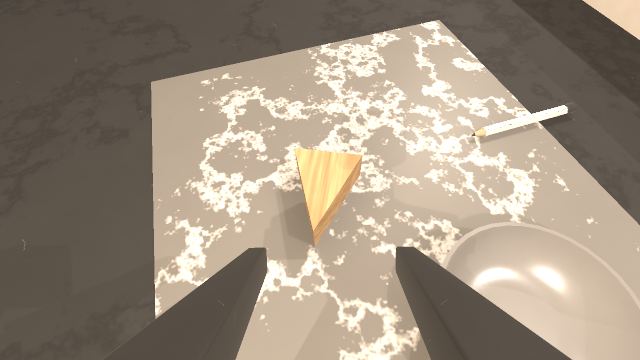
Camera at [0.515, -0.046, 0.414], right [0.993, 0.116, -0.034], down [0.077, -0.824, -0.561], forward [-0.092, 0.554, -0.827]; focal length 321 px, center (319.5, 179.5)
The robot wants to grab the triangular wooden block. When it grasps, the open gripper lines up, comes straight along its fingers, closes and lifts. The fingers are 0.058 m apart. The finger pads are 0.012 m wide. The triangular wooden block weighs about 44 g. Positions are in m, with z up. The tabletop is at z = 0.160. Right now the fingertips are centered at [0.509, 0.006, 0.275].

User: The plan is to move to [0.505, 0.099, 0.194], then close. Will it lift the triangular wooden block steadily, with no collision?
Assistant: No.
